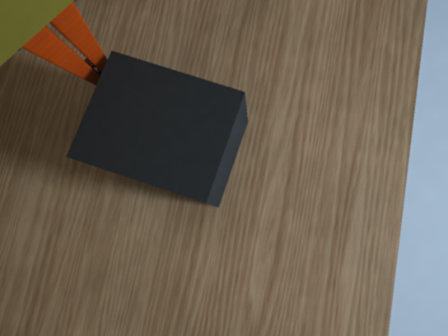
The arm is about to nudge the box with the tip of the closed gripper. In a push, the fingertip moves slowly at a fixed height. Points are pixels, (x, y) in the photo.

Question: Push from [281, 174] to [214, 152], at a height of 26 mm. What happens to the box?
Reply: It slides along with almost no turn.

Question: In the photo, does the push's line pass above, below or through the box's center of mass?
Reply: Through it

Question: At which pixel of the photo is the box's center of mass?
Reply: [170, 136]

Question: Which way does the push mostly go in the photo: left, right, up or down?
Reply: left
